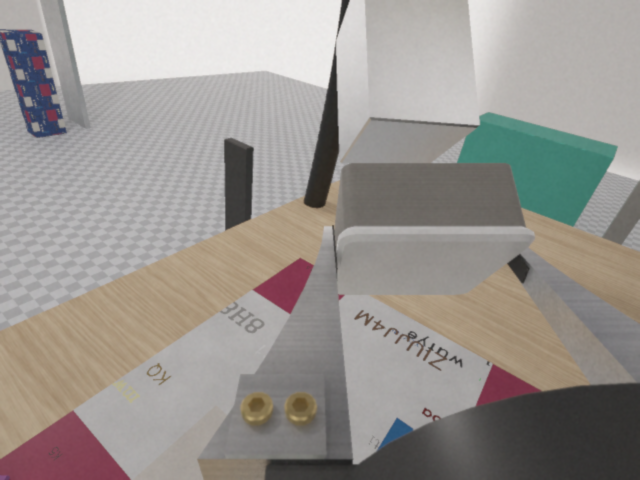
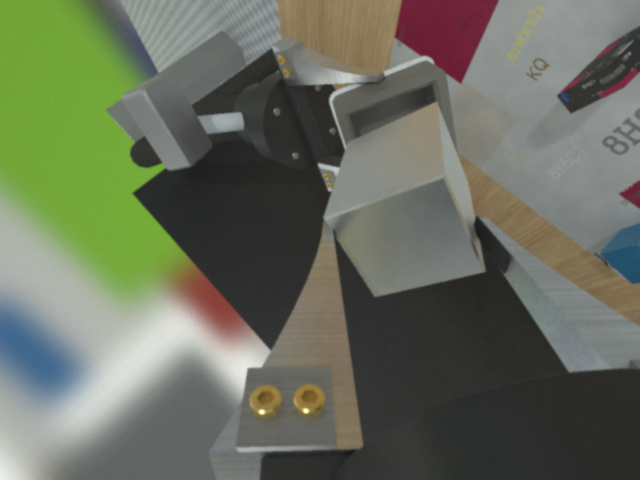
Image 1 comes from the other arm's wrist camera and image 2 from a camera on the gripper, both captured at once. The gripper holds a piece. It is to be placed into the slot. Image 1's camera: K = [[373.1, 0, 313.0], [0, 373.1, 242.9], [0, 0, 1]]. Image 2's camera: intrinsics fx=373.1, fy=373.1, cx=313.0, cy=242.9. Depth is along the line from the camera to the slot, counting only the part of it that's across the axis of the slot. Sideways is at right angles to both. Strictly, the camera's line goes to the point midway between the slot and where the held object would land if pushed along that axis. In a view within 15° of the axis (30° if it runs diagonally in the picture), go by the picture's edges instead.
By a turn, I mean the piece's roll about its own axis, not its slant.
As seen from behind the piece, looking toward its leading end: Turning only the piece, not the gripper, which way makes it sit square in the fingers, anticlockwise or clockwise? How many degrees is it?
31° clockwise
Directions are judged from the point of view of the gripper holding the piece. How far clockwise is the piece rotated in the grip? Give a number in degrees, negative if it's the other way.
-31
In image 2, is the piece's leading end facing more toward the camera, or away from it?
Away
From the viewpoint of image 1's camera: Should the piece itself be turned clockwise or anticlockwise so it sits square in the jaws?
Anticlockwise
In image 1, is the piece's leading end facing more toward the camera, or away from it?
Toward
